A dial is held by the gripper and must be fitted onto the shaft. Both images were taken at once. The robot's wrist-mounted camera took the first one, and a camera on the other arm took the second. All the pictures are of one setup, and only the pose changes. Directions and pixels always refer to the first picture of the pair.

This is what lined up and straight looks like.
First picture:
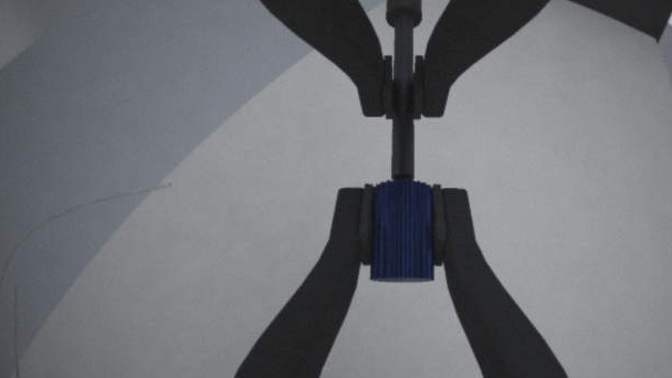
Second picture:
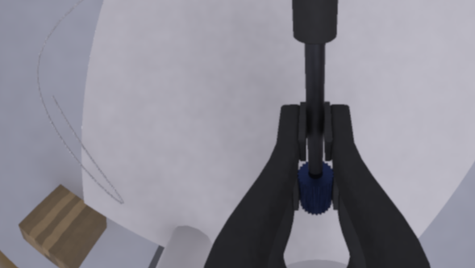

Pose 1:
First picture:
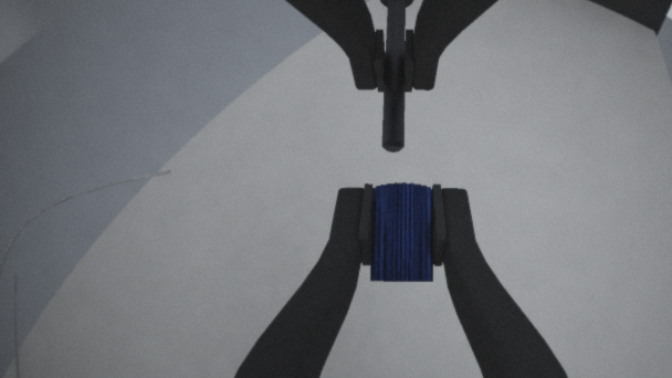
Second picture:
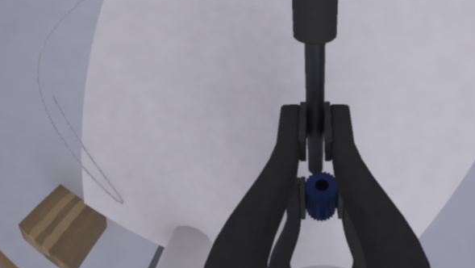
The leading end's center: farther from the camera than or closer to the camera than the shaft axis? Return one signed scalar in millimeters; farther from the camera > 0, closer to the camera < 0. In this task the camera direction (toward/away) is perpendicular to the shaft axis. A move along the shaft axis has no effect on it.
+0.3
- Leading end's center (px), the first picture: x=402, y=190

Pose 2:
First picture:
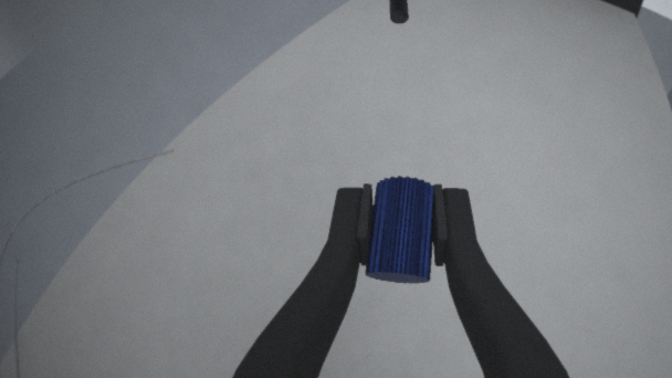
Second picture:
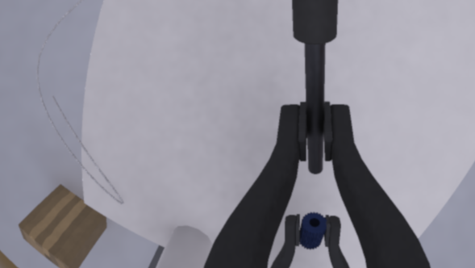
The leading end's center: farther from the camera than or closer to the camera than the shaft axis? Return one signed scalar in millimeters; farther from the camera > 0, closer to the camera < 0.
+4.3
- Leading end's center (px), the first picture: x=406, y=188

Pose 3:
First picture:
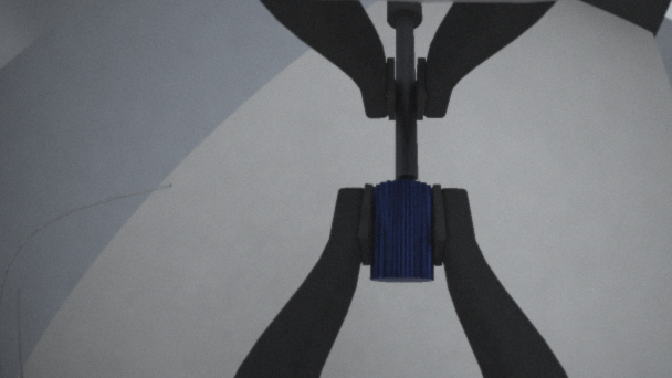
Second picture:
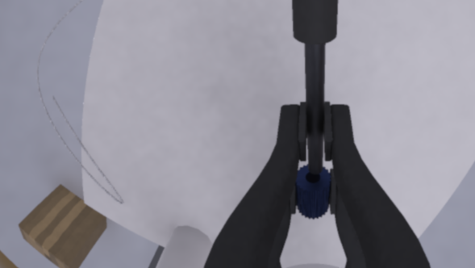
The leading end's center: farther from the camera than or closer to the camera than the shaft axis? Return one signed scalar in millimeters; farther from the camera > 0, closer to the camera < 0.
-1.7
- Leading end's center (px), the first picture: x=402, y=189

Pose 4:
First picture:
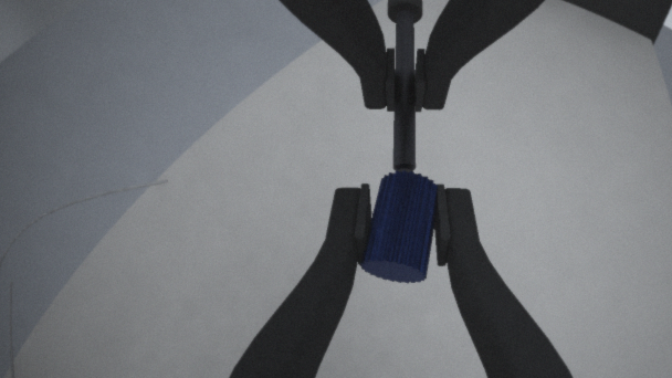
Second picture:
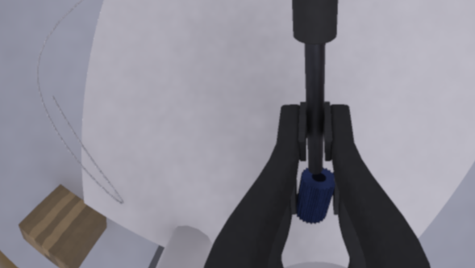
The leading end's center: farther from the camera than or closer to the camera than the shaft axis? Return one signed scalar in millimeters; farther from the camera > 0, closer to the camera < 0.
-0.2
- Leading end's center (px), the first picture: x=409, y=187
